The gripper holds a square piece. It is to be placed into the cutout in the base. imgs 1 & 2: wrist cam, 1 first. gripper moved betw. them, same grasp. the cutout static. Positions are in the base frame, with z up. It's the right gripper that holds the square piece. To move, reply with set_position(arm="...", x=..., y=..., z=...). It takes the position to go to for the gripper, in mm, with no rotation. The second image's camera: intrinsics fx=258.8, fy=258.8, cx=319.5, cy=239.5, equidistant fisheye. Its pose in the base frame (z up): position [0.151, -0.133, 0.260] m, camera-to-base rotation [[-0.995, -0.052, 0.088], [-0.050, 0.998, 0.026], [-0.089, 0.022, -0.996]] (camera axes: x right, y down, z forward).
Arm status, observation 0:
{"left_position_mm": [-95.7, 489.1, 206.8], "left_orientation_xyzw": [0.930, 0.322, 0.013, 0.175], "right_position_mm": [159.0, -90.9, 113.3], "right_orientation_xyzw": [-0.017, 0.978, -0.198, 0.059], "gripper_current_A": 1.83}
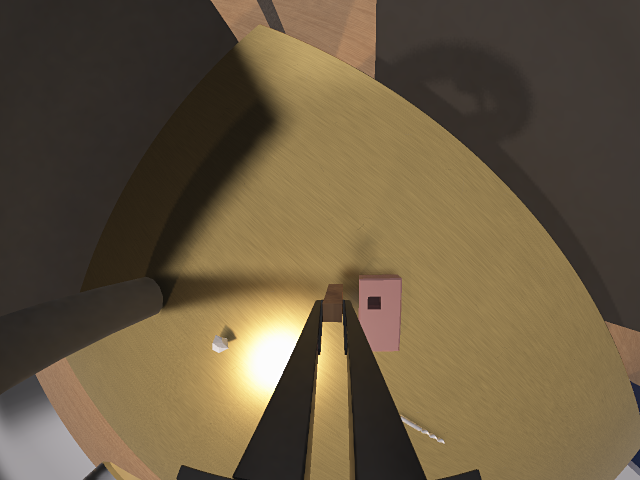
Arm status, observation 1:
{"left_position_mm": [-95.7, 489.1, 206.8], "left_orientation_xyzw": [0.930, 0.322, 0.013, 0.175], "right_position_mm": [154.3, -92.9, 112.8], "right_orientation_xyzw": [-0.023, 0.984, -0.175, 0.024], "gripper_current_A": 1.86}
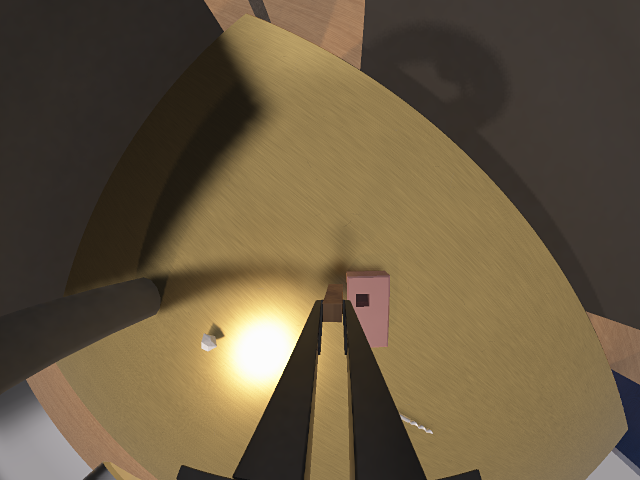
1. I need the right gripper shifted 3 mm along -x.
set_position(arm="right", x=151.3, y=-92.9, z=112.8)

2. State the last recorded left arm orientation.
[0.930, 0.322, 0.013, 0.175]

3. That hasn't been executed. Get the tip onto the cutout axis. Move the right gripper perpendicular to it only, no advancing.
set_position(arm="right", x=130.3, y=-77.4, z=112.8)
